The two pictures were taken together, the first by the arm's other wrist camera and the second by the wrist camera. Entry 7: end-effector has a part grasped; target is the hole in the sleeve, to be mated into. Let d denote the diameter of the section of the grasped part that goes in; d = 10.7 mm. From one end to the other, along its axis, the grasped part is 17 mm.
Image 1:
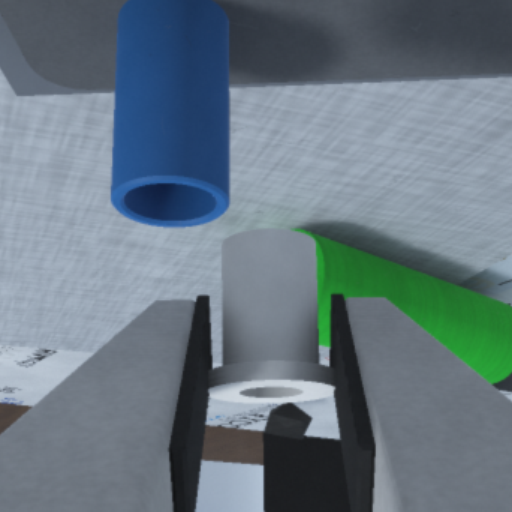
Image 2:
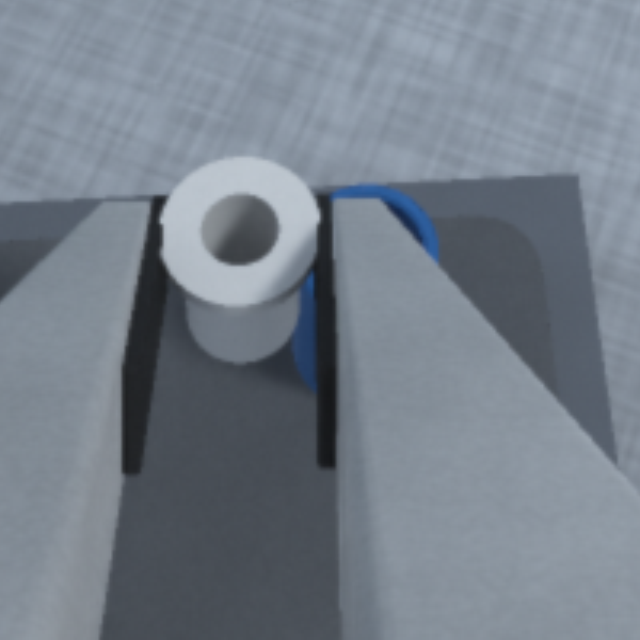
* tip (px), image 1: (268, 245)
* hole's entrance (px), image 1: (170, 205)
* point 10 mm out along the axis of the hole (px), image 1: (169, 279)
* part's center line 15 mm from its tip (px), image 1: (271, 375)
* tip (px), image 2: (243, 309)
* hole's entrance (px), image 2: (367, 249)
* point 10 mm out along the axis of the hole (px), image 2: (371, 208)
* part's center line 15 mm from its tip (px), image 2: (240, 238)
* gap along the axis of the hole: 9.8 mm
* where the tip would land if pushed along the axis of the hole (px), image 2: (244, 346)
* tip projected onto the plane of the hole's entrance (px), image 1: (267, 166)
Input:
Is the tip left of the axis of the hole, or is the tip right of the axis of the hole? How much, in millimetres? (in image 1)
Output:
right, 11.8 mm
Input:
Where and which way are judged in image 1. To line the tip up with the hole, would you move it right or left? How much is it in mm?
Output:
left, 11.8 mm
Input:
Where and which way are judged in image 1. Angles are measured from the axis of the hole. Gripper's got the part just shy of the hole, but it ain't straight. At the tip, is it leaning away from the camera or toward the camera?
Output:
Toward
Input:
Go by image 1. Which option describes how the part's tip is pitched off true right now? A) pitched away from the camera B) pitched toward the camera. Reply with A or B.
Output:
B
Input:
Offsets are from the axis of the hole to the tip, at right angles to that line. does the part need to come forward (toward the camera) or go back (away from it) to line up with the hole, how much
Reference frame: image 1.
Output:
back, 11.0 mm
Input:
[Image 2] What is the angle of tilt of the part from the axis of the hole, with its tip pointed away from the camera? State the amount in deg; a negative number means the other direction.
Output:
-2
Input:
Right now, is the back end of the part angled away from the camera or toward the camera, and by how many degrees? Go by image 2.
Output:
Away from the camera, 2 degrees
